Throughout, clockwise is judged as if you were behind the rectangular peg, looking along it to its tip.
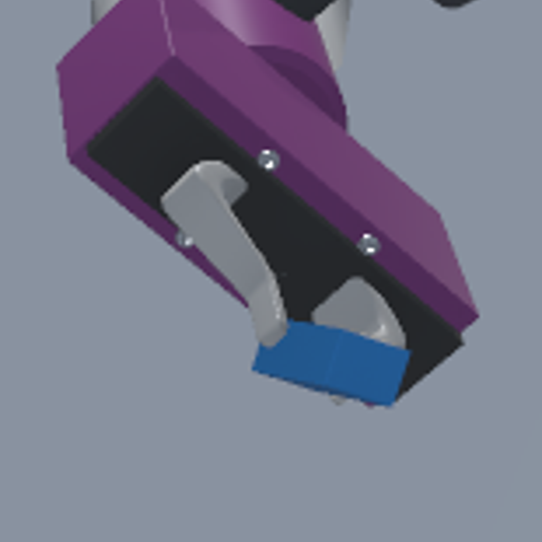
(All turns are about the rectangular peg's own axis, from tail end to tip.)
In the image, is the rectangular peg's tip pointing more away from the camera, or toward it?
Toward

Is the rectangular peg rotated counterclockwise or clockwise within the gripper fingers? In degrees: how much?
Clockwise, 19°
